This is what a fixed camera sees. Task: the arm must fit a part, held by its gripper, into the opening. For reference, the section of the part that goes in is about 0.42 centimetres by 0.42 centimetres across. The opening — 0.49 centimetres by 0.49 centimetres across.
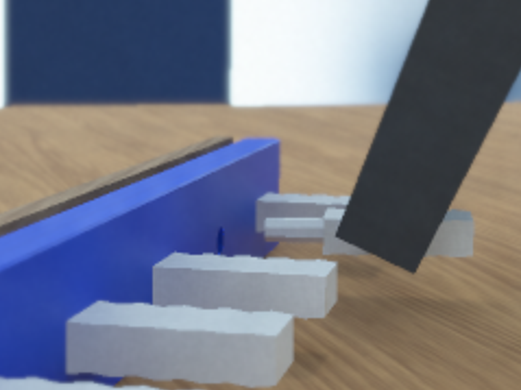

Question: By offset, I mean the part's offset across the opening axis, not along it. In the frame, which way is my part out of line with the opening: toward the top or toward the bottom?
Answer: top

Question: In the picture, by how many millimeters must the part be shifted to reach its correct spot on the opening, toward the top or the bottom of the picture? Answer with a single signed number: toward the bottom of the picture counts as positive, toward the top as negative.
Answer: +2 mm

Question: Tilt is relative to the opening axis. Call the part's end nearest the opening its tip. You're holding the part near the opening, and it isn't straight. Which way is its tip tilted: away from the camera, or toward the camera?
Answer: toward

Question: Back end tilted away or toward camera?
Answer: away

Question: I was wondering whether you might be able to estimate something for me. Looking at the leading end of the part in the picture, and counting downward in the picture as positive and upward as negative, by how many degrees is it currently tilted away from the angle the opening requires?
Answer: +2°

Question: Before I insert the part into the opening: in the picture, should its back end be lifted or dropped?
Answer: Dropped

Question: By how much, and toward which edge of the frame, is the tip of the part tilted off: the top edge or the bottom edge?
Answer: 2° toward the bottom edge
